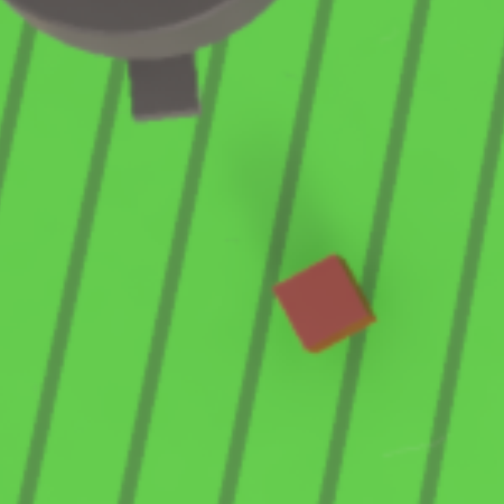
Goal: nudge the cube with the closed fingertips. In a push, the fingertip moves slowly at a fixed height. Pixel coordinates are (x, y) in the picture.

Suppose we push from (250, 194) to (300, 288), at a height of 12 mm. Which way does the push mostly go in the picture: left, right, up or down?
down

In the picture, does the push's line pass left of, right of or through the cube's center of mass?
Left of it

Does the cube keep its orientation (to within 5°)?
No.
